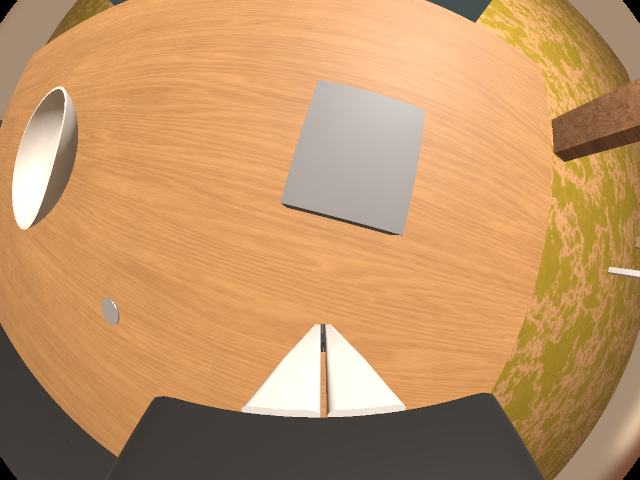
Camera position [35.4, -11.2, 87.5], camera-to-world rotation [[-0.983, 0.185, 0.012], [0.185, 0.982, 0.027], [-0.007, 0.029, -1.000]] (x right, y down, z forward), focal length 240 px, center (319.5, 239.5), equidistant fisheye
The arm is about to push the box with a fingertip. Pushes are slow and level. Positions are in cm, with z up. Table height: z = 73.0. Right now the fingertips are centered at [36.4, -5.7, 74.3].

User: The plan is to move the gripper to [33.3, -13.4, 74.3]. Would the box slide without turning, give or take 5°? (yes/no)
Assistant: yes
